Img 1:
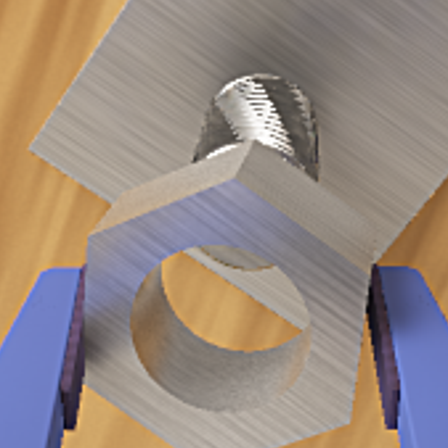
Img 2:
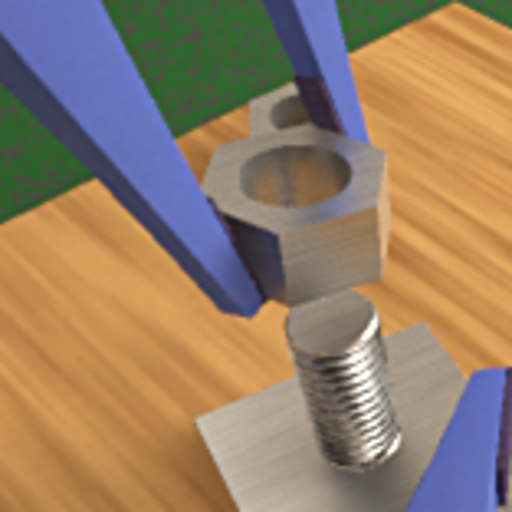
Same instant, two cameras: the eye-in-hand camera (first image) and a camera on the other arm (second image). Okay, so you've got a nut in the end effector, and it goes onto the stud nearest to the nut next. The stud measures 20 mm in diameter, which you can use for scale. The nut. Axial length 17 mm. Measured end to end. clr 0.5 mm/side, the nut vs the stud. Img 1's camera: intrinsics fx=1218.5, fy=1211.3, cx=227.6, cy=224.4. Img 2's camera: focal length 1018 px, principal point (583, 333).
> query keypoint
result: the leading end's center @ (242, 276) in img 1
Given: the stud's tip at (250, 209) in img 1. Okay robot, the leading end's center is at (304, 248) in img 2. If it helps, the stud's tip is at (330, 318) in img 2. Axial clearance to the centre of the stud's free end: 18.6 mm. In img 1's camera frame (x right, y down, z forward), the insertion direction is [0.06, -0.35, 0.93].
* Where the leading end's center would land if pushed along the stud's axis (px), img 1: (249, 224)
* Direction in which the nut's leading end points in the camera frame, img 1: [0.16, -0.33, 0.93]

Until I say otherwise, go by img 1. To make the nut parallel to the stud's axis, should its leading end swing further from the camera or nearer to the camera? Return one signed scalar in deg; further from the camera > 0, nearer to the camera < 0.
-1
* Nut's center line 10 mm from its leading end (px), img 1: (229, 307)
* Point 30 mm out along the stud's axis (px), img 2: (304, 206)
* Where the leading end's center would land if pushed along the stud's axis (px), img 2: (321, 315)

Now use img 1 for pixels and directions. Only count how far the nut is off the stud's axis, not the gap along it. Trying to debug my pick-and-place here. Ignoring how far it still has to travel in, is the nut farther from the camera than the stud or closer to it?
Farther

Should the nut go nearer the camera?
Yes
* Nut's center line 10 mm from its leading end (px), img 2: (299, 206)
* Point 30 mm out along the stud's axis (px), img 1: (238, 296)

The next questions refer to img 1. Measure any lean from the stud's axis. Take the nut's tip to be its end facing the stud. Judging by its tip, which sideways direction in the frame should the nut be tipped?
Left

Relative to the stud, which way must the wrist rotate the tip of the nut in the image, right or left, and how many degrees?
Left, 6 degrees

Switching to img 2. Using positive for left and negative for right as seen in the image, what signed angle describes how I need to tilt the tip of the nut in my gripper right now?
-5°

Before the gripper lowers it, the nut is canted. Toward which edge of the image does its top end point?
Right
